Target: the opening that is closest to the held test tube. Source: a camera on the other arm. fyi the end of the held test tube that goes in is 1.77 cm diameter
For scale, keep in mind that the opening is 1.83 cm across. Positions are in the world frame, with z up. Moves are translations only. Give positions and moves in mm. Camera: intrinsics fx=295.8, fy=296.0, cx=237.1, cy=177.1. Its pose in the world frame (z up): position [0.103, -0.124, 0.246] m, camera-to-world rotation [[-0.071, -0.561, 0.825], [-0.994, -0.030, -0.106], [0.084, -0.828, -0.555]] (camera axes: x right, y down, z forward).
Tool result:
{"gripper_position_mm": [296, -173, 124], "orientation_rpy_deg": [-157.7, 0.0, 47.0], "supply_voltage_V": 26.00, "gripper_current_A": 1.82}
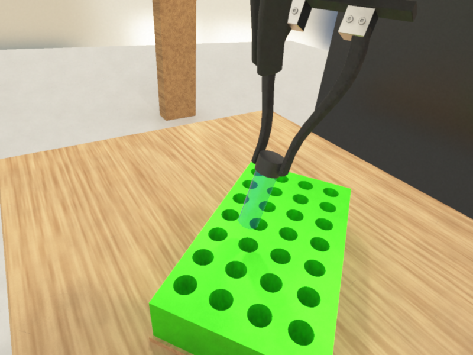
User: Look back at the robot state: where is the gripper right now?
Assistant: [296, -173, 124]
